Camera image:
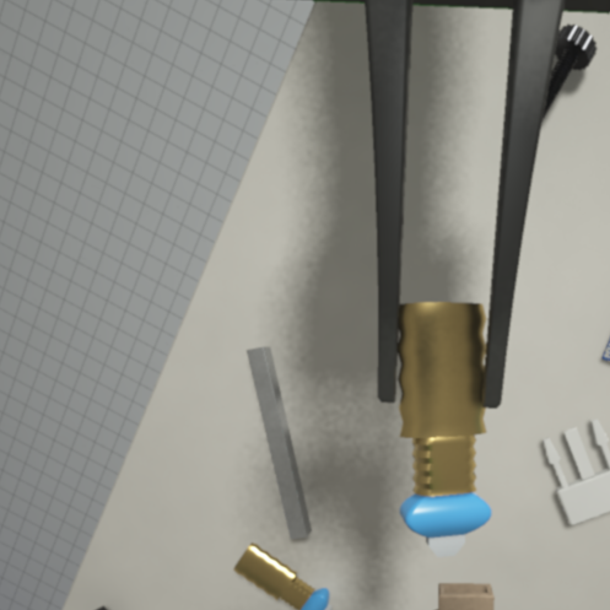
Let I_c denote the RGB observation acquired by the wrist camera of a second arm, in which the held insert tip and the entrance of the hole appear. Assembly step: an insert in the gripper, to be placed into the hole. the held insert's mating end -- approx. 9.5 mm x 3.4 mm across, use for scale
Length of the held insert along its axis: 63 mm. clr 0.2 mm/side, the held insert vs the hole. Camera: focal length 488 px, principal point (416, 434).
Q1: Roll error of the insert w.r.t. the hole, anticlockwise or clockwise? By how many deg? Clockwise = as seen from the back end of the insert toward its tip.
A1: 14° anticlockwise
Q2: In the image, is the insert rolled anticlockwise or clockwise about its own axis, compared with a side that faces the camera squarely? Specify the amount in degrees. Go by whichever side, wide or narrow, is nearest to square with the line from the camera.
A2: 16° anticlockwise
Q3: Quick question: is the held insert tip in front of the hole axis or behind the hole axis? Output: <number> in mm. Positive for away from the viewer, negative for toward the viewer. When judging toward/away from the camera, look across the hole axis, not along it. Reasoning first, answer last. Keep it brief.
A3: Tip at (445, 555), hole at (465, 588)
Gap along the axis ≈ 2.7 mm
Pushed straight in, it lands at (445, 565)
Its miss has a component of 22.7 px away from the viewer
Scale that way ≈ 1.82 px/mm
Offset = 22.7 / 1.82 = 12.5 mm
Answer: +12.5
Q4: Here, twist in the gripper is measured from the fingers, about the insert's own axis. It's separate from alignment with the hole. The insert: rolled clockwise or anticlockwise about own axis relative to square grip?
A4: anticlockwise
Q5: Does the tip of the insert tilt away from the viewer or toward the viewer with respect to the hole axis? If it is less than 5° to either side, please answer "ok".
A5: ok
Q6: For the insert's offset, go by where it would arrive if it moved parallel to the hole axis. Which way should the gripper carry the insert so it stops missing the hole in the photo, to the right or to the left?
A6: It should carry it to the right.
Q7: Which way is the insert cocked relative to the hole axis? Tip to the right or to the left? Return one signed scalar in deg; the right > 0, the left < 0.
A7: +1
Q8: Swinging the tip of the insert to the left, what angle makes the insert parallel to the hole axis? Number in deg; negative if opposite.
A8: +1
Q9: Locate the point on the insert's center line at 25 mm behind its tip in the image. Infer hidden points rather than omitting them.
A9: (444, 460)
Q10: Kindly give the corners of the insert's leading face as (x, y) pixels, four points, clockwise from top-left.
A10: (436, 555), (453, 553), (454, 555), (438, 557)
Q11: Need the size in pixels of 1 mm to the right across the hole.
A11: 4.3
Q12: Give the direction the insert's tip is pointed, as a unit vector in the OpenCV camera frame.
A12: [0.02, 0.99, 0.15]
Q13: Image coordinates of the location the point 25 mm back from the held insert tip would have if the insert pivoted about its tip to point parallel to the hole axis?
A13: (446, 460)
